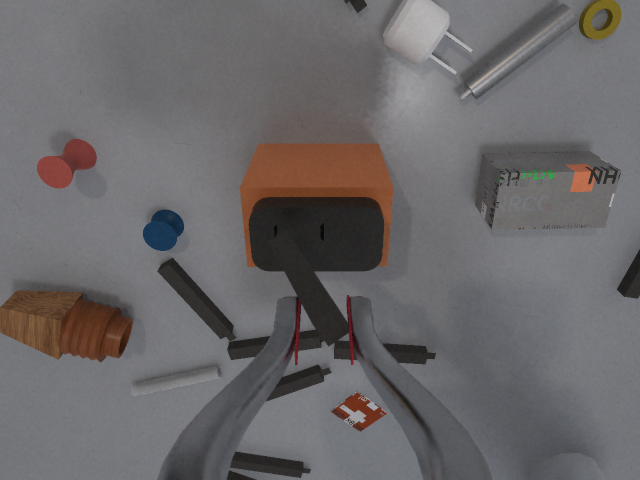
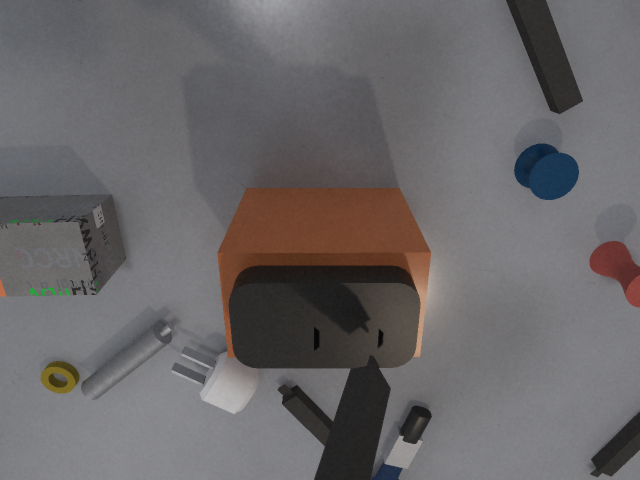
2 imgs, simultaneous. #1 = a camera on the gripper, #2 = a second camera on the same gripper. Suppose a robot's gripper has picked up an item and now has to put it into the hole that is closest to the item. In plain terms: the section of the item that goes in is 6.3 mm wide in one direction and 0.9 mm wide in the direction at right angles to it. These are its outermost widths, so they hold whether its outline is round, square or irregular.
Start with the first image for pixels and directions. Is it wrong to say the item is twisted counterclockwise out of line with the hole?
No
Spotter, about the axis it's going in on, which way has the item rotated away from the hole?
Counterclockwise
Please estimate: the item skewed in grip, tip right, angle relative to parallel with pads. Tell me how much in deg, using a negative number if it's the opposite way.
-17
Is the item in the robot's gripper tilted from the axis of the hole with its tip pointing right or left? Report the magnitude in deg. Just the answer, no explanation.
left, 15 deg
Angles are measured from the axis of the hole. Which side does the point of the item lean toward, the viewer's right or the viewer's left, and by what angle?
The viewer's left, 15°
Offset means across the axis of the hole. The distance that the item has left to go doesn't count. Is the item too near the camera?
Yes
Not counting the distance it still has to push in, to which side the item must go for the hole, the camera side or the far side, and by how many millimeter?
To the far side, 2.2 mm.
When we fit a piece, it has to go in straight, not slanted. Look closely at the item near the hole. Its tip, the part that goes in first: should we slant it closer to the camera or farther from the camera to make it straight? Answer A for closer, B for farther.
A
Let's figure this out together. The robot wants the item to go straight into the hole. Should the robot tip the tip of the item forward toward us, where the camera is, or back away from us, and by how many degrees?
Forward toward us, 11 degrees.
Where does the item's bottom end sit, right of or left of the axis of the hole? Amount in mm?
right, 2.3 mm
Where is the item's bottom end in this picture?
(279, 239)
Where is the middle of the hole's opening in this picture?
(275, 232)
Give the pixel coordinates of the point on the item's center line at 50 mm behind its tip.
(309, 288)
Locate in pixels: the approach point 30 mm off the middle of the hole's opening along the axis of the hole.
(268, 266)
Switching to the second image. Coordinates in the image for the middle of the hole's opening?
(380, 338)
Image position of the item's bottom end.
(375, 361)
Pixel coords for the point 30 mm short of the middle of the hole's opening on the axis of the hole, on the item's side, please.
(393, 404)
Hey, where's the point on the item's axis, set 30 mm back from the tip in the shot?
(353, 441)
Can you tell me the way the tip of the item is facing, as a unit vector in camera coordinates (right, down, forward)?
[0.29, -0.51, 0.81]
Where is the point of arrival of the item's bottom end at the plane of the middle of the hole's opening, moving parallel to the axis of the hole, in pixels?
(372, 342)
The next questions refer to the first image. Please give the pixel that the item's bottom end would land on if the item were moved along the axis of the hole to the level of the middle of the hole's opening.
(281, 229)
